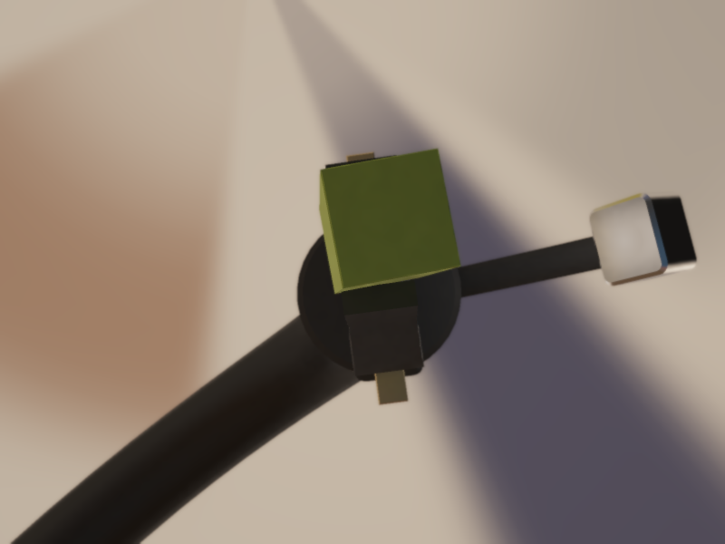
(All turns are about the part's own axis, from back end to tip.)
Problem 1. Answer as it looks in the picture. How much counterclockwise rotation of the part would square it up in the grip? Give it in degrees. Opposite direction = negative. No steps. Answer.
-4
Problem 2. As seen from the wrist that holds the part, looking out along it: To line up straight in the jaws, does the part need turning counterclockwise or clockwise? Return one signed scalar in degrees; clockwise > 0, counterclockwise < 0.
-4
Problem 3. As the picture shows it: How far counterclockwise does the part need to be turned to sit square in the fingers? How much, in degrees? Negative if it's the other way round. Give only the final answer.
-4
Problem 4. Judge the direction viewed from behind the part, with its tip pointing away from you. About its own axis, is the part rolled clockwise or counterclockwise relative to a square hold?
Clockwise
